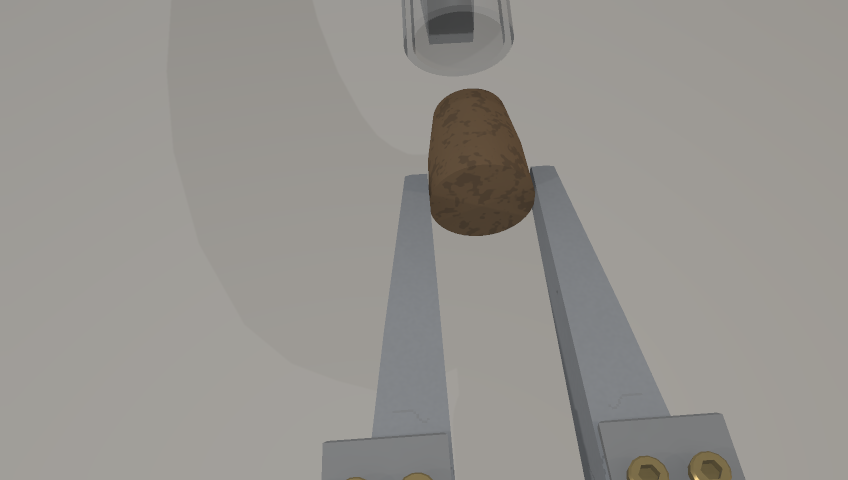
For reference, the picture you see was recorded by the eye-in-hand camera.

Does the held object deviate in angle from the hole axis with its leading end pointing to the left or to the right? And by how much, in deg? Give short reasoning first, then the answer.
Leading end at (469, 117)
20 mm back along its center line: (479, 187)
If it were straight, that would be at (476, 203)
The difference has a component of 4.2 px to the right
At about 5.19 px/mm, that's 4.2 / 5.19 = 0.8 mm
Its rear end leans asin(0.8 / 20) = 2° that way, so its leading end points to the left
=> 2 degrees left
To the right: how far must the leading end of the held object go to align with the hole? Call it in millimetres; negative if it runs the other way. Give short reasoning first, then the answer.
Leading end at (469, 117), hole at (458, 43)
Gap along the axis ≈ 14.0 mm
Pushed straight in, it lands at (464, 62)
Its miss has a component of 4.0 px to the right
Scale that way ≈ 4.74 px/mm
Offset = 4.0 / 4.74 = 0.8 mm
=> -0.8
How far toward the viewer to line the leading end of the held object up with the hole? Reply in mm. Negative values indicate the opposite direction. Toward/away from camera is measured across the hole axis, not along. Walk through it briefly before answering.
Leading end at (469, 117), hole at (458, 43)
Gap along the axis ≈ 14.0 mm
Pushed straight in, it lands at (464, 62)
Its miss has a component of 19.3 px away from the viewer
Scale that way ≈ 2.97 px/mm
Offset = 19.3 / 2.97 = 6.5 mm
=> 6.5
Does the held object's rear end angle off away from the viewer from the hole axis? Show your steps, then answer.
If it were straight, the held object would be seen about 57° from end-on
It's seen about 42° from end-on
Its rear end leans 57 - 42 = 15° toward the viewer, so its leading end points away from the viewer
=> No
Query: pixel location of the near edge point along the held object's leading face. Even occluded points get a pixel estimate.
(466, 88)
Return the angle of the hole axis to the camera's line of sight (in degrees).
52
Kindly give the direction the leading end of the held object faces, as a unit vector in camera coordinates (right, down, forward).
[-0.06, -0.77, 0.63]
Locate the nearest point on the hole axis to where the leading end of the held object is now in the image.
(463, 99)
